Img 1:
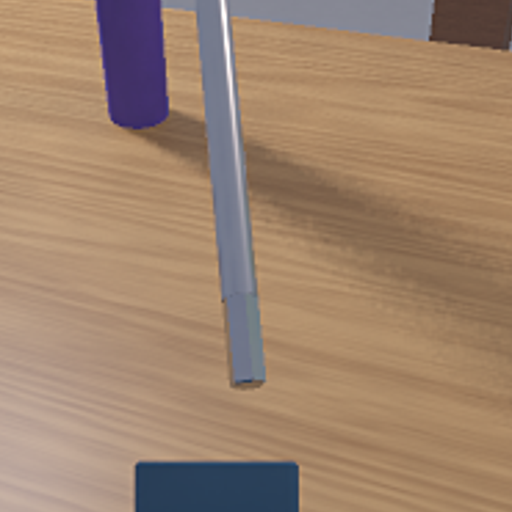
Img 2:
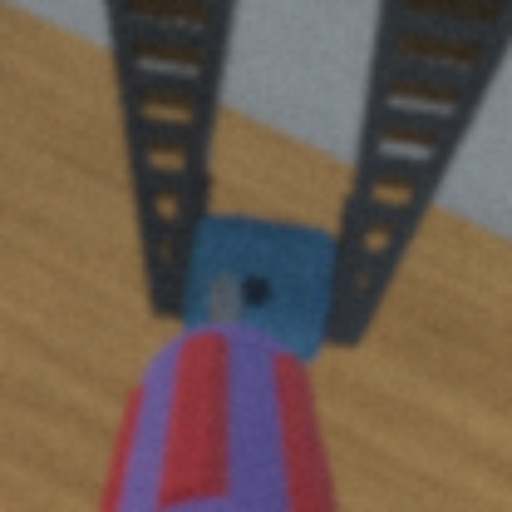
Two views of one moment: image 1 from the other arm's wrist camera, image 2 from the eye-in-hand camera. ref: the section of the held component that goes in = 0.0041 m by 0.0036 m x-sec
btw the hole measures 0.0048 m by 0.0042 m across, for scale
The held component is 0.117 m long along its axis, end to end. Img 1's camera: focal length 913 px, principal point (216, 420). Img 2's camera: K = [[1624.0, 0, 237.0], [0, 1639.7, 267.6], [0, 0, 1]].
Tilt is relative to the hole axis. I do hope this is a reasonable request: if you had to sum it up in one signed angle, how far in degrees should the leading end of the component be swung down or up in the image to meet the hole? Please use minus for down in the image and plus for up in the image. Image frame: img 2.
-8°

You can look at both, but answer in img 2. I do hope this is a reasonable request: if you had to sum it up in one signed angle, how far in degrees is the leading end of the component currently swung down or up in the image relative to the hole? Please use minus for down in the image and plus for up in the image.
+8°

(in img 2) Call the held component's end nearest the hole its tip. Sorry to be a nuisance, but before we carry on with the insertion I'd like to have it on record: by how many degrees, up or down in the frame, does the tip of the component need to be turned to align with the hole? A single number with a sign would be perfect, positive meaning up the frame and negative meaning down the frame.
-8°

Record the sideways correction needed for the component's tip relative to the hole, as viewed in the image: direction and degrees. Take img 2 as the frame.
Right, 4°

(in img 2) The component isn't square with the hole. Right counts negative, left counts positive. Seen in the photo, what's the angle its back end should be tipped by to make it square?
4°

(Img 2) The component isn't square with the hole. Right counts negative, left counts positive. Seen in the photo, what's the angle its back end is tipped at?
-4°

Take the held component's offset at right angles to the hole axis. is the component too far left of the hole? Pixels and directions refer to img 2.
yes

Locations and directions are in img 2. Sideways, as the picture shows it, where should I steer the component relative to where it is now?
Further right

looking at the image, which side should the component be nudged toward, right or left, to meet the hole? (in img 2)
right

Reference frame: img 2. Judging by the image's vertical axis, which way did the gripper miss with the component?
Up

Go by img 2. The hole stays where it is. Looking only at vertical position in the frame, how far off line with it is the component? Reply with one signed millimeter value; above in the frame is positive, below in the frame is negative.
+1 mm

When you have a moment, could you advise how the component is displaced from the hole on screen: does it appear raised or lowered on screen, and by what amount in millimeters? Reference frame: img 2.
Raised, 1 mm
